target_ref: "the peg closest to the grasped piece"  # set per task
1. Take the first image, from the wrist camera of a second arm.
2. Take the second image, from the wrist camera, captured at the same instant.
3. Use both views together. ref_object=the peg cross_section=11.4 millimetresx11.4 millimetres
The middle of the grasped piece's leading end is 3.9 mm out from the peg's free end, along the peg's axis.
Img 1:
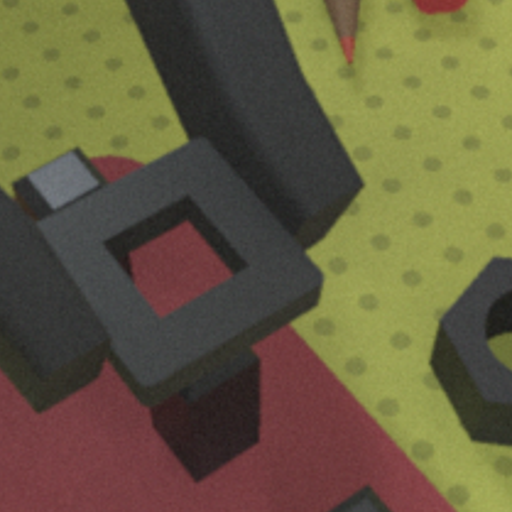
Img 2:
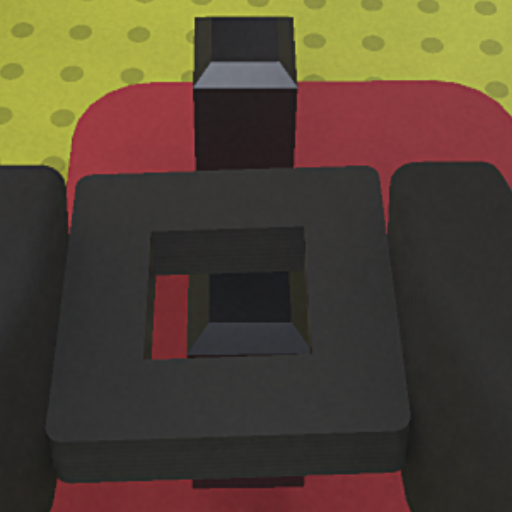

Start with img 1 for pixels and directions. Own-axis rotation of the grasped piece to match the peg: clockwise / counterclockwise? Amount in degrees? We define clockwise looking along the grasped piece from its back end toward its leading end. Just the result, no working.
0°

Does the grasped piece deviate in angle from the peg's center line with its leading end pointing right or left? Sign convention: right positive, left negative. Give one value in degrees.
-4

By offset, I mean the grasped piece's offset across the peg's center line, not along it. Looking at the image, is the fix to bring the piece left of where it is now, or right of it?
The fix is to bring it right.

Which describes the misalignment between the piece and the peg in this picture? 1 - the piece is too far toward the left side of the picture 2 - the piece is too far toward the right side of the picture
1

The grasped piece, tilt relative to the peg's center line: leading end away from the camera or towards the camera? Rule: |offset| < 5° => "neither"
neither

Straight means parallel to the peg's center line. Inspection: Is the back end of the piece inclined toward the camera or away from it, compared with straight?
The back end is inclined 2° toward the camera.

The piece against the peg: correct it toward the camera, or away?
toward the camera

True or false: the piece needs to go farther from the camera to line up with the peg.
False
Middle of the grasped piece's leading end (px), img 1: (174, 279)
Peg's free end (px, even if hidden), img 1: (198, 342)
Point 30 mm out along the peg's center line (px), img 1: (185, 197)
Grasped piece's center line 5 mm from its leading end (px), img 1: (174, 258)
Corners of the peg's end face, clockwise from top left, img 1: (158, 337), (205, 308), (238, 347), (190, 377)
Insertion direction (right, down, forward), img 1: [0.04, 0.51, 0.86]
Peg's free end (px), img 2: (249, 288)
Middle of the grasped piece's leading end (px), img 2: (230, 334)
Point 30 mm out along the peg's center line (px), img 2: (252, 54)
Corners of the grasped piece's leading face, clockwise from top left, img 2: (84, 218), (376, 209), (409, 474), (53, 486)
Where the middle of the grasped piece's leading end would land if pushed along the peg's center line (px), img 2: (230, 359)
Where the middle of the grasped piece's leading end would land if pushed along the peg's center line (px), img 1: (176, 296)
